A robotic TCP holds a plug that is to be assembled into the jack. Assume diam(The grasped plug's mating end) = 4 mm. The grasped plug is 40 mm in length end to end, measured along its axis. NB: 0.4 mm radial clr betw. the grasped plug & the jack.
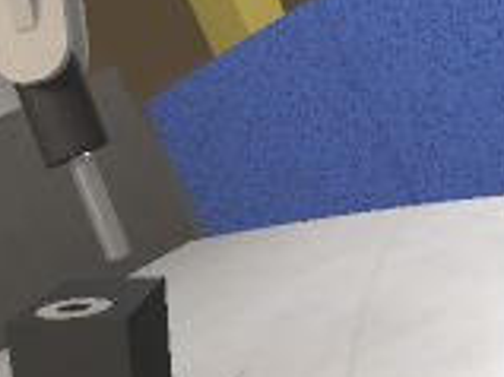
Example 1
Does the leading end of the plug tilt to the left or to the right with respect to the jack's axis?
right
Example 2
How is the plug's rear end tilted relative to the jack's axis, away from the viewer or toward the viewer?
away
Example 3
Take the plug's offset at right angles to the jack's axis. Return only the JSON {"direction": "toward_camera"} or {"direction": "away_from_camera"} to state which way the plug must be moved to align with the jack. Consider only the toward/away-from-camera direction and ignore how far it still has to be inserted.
{"direction": "toward_camera"}
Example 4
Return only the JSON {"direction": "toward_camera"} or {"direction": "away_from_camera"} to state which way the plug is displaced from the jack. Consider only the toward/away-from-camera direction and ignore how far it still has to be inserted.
{"direction": "away_from_camera"}
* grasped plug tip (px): (120, 259)
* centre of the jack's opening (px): (73, 308)
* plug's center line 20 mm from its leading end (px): (73, 143)
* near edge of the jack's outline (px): (73, 312)
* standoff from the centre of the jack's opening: 0.20 cm
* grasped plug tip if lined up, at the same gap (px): (72, 293)
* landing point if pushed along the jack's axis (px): (121, 271)
